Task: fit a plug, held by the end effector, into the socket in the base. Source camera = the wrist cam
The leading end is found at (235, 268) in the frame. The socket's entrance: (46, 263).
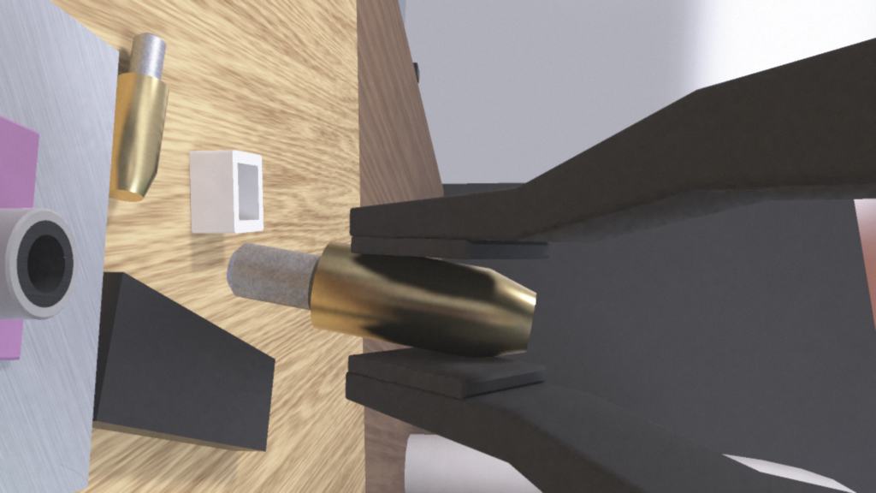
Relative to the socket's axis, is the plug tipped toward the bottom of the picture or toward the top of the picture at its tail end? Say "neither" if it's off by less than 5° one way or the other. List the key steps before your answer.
Leading end at (235, 268)
30 mm back along its center line: (431, 304)
If it were straight, that would be at (434, 267)
The difference has a component of 36.3 px toward the bottom of the picture
At about 6.91 px/mm, that's 36.3 / 6.91 = 5.3 mm
Its tail end leans asin(5.3 / 30) = 10° that way, so its leading end points toward the top of the picture
Answer: down
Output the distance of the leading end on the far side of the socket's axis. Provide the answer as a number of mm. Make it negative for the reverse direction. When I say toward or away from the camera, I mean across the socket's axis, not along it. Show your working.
Leading end at (235, 268), socket at (46, 263)
Gap along the axis ≈ 27.2 mm
Pushed straight in, it lands at (63, 268)
Its miss has a component of 17.4 px to the far side
Scale that way ≈ 4.2 px/mm
Offset = 17.4 / 4.2 = 4.1 mm
Answer: +4.1
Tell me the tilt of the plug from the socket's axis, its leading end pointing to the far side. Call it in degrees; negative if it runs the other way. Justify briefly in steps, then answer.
If it were straight, the plug would be seen about 68° from end-on
It's seen about 68° from end-on
Its tail end leans 68 - 68 = 0°
Answer: 0
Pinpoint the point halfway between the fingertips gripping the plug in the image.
(391, 301)
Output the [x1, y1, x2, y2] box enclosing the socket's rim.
[26, 234, 64, 293]
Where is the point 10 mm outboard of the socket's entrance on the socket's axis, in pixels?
(110, 263)
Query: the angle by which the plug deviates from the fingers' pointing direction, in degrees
39
